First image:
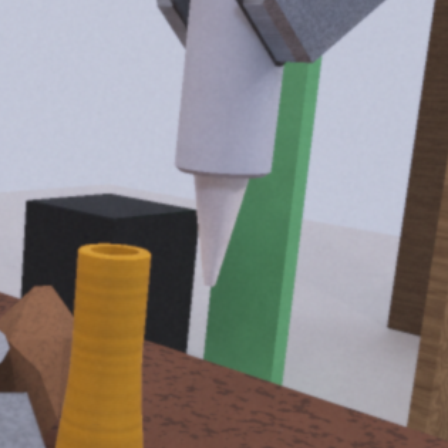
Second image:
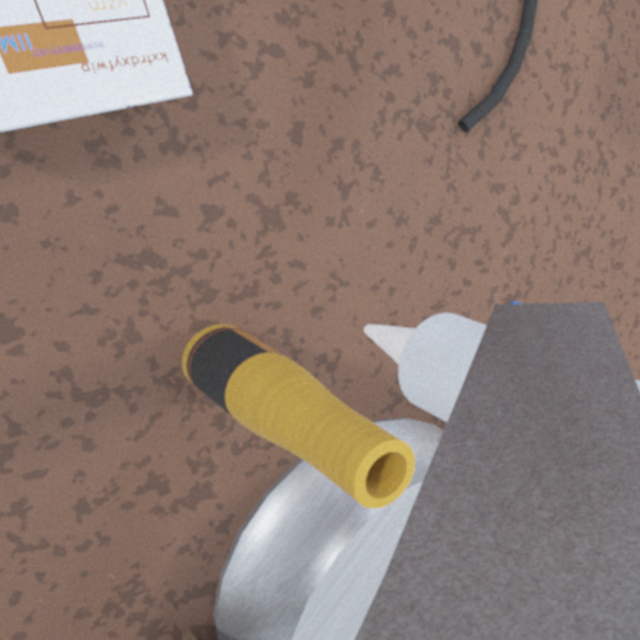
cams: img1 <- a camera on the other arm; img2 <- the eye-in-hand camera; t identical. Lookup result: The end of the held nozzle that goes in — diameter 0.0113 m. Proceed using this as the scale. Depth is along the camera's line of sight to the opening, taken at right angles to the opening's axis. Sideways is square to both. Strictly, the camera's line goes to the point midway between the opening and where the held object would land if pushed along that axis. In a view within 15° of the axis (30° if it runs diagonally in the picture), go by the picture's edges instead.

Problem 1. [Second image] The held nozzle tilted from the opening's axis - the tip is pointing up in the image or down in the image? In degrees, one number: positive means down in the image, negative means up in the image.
0.4

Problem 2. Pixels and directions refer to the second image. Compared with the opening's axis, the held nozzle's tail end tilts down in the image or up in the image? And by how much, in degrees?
Up, 0.4°

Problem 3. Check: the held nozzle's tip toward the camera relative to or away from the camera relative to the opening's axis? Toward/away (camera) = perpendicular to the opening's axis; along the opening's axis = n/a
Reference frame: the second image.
Toward

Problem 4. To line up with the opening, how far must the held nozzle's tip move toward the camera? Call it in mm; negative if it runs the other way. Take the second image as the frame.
-28.1

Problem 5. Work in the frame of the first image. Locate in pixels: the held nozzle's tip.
[209, 285]

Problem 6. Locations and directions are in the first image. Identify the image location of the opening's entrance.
[114, 250]

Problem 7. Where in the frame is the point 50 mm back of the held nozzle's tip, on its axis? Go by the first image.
[236, 40]

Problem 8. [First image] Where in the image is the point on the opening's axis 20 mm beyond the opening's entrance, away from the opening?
[120, 168]

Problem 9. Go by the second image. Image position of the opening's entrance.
[386, 475]

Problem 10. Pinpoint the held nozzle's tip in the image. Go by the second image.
[368, 329]

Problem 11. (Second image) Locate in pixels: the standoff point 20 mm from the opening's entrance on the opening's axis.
[438, 511]

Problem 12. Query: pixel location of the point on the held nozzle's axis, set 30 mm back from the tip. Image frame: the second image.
[456, 368]

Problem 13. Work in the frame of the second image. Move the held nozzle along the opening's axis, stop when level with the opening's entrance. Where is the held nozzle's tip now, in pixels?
[368, 329]

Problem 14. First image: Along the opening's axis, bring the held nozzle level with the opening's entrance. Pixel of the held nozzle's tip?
[209, 285]

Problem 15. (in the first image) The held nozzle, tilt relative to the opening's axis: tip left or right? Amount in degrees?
Left, 0.5°
